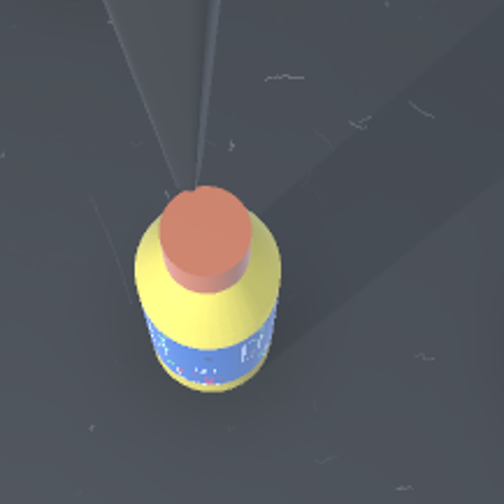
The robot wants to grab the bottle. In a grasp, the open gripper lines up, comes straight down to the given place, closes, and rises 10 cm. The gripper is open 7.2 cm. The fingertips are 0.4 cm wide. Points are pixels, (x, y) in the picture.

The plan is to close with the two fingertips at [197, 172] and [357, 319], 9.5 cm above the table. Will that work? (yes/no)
no
